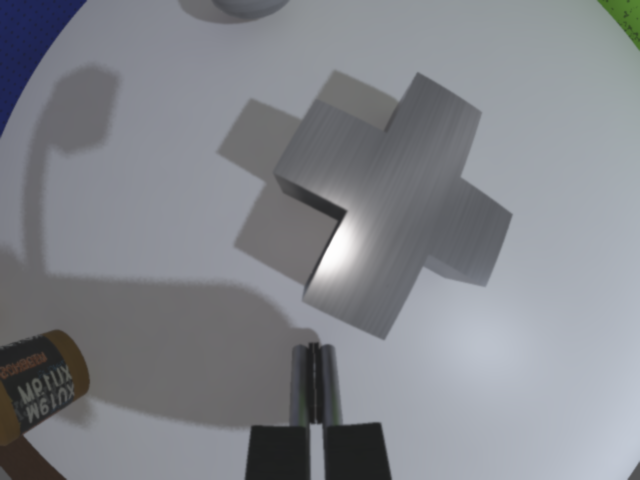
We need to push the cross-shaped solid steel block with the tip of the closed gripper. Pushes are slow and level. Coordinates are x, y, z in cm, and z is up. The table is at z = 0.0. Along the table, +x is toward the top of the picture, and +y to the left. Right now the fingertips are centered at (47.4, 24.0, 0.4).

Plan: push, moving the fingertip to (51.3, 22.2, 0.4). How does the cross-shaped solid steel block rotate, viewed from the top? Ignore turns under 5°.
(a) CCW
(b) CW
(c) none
c

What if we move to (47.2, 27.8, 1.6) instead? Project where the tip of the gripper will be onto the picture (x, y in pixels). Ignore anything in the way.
(216, 366)

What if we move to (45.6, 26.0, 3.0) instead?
(257, 423)

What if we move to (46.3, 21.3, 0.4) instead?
(375, 374)
